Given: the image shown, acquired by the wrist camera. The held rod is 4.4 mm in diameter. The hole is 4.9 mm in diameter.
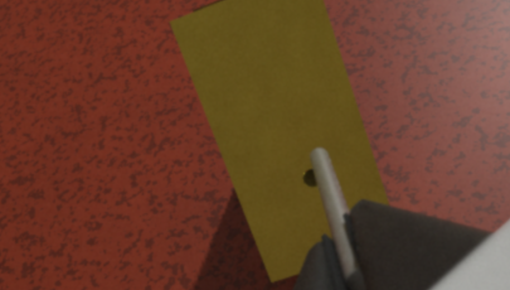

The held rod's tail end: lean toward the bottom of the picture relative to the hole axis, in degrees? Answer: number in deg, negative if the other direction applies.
+3
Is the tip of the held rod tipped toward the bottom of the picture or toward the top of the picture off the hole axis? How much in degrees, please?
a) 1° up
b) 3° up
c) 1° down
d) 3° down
b
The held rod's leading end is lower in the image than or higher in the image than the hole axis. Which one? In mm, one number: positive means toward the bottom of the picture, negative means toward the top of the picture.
-10
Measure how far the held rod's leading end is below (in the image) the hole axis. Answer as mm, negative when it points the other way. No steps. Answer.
-10
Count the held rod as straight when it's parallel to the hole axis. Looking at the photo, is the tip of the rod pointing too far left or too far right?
It's pointing too far left.
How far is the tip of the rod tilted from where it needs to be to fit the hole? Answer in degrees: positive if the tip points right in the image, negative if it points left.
-3°
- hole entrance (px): [312, 178]
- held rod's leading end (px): [319, 156]
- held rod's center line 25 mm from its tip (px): [330, 191]
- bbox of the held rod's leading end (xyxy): [309, 147, 328, 165]
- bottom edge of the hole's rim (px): [312, 187]
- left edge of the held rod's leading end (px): [309, 156]
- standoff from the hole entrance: 17 mm
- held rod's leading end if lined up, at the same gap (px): [314, 197]
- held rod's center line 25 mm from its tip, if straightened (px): [323, 186]
